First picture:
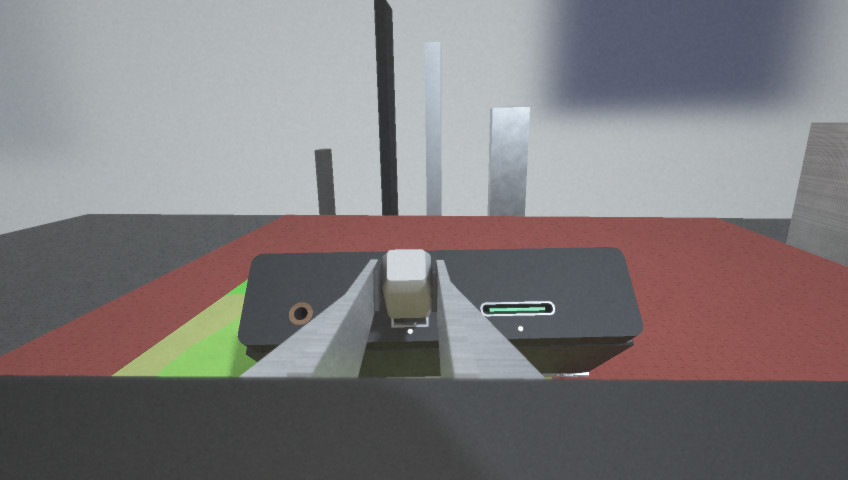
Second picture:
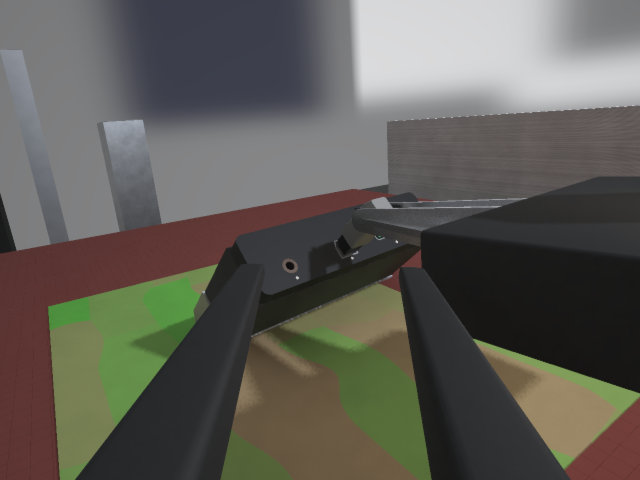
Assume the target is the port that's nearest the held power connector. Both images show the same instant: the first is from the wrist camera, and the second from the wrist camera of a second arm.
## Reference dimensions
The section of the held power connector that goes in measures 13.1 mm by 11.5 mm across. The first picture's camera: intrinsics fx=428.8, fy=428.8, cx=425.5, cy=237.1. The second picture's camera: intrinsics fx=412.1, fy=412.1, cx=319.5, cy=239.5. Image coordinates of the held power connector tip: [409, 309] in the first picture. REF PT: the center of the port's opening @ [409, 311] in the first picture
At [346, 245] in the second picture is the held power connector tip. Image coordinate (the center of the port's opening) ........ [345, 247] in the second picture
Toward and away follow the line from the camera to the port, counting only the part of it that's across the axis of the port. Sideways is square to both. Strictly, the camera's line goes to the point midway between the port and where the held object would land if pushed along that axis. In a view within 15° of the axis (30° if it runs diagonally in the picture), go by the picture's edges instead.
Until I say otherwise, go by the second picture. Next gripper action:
It's lined up and straight, so guide it straight in.
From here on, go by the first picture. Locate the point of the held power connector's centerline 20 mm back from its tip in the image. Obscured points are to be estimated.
[408, 292]
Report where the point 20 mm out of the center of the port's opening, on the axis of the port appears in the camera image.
[408, 294]
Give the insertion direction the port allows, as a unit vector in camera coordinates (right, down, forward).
[-0.01, 0.48, 0.88]
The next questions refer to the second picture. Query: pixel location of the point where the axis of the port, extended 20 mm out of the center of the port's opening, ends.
[359, 231]
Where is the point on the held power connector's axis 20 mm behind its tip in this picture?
[361, 229]
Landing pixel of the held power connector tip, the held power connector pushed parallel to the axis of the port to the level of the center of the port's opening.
[345, 247]
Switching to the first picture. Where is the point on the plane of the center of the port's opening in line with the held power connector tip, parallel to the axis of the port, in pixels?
[409, 311]
